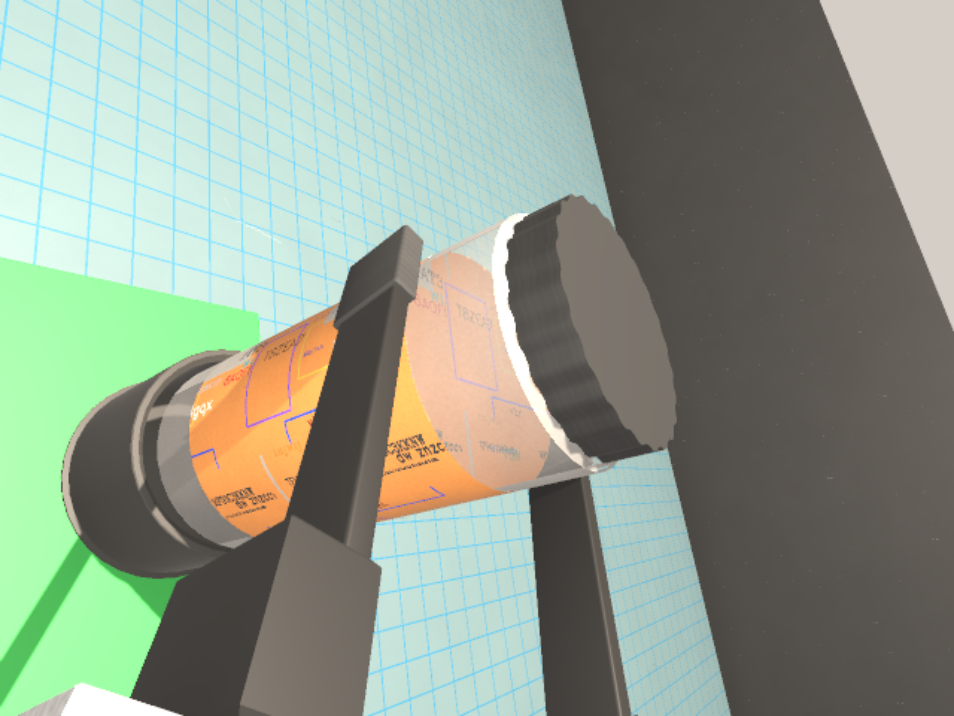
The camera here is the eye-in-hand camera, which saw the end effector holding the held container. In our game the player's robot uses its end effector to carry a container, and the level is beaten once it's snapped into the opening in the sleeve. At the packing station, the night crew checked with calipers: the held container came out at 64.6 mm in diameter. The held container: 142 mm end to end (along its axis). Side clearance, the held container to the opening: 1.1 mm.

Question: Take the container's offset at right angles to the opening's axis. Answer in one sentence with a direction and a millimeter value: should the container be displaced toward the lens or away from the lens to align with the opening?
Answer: It should be displaced 2 mm away from the lens.
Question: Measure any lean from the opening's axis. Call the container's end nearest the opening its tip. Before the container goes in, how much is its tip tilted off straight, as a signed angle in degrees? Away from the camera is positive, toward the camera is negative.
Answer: -3°
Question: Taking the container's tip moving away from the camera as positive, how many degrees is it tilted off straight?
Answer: -3°
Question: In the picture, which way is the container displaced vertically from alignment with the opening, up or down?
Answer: Down
